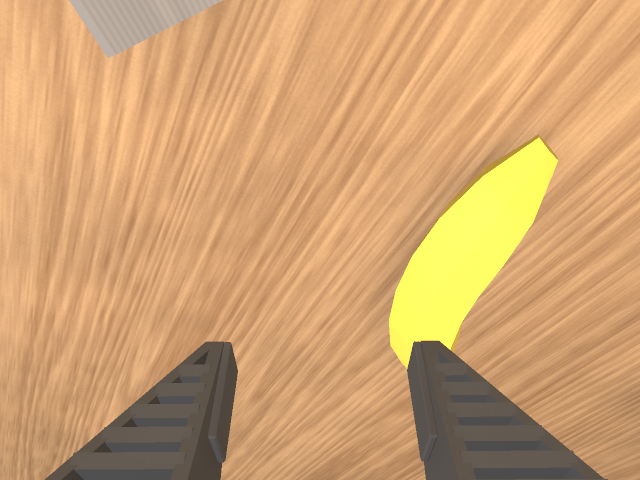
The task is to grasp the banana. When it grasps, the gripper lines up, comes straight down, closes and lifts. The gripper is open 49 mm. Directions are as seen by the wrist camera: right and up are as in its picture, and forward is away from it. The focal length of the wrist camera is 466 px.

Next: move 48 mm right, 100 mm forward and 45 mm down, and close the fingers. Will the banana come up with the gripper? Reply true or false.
false
